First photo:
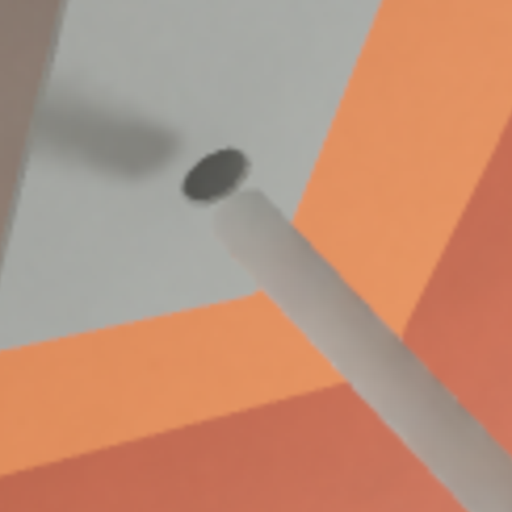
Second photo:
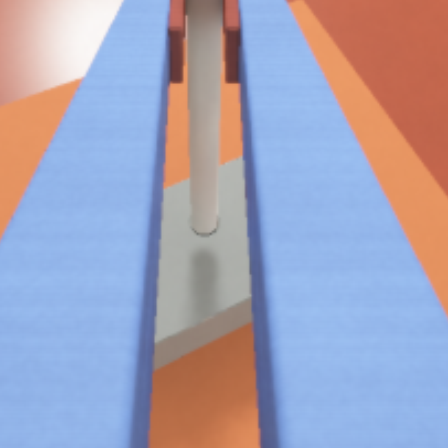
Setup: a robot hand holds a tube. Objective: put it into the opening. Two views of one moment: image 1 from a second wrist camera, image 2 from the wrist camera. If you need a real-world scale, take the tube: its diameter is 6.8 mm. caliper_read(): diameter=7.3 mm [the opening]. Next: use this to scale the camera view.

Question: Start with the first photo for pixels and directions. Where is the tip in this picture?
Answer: [238, 215]
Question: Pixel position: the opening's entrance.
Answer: [216, 177]
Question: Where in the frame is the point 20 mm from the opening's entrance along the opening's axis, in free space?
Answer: [328, 323]
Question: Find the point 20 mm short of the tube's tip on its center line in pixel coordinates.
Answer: [365, 350]
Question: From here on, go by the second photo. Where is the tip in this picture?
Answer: [204, 221]
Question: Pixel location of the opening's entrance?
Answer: [204, 222]
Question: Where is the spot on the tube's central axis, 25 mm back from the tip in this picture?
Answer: [204, 172]
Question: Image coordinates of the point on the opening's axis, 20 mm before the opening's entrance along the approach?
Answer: [212, 184]
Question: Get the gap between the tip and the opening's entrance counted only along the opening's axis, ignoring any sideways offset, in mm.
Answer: 7
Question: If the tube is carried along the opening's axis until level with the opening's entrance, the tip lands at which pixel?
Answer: [201, 233]
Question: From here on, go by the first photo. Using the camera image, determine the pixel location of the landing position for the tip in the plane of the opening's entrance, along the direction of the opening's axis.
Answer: [200, 166]
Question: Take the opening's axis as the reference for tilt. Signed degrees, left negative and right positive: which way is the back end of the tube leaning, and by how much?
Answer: +5°
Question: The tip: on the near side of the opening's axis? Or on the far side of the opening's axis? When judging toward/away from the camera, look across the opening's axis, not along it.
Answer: Near side
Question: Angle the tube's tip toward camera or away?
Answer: toward
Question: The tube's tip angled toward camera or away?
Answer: away
